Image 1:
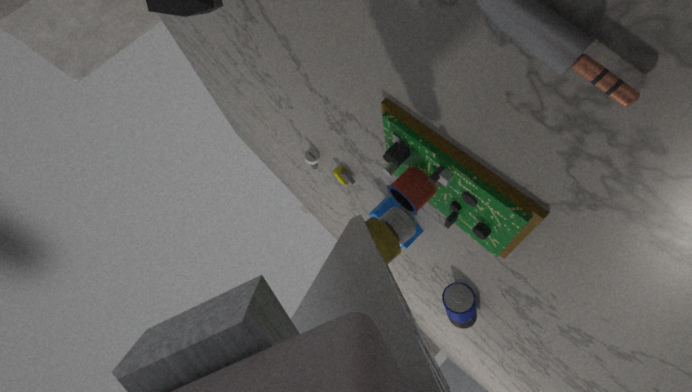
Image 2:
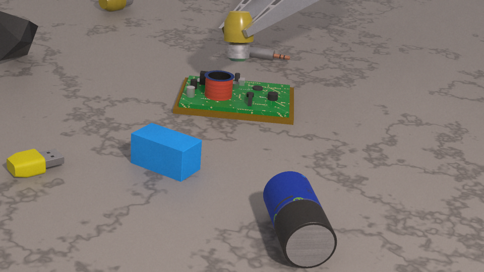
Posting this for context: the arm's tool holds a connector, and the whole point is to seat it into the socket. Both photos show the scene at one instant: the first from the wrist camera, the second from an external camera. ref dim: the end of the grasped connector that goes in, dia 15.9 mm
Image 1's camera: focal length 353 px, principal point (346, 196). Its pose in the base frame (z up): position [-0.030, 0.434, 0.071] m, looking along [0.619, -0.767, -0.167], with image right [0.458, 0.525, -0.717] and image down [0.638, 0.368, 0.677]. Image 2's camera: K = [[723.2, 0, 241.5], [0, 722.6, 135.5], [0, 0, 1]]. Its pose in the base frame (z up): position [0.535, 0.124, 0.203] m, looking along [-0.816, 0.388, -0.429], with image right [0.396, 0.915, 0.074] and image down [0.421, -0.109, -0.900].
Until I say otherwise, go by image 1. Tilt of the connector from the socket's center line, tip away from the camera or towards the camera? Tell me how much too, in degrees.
Away, 9°

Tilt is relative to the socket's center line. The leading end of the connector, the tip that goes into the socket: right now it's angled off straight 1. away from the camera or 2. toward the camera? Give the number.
1

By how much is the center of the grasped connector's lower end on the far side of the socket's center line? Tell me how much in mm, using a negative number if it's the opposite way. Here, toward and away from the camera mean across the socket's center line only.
-15.0

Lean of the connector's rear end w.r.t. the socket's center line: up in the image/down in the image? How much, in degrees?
Up, 6°
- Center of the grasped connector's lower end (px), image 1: (407, 217)
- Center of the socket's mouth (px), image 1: (401, 200)
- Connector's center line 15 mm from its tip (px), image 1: (383, 236)
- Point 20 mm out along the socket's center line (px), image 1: (374, 227)
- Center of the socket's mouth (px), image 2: (219, 75)
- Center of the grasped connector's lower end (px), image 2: (238, 60)
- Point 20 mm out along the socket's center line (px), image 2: (221, 48)
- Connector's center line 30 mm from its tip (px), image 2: (239, 17)
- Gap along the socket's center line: 8.4 mm
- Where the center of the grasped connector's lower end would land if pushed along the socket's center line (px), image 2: (237, 71)
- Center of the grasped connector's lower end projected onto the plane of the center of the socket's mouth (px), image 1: (419, 205)

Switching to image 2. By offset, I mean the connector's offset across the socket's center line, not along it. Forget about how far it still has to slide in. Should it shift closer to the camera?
Yes

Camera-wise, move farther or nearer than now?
Nearer
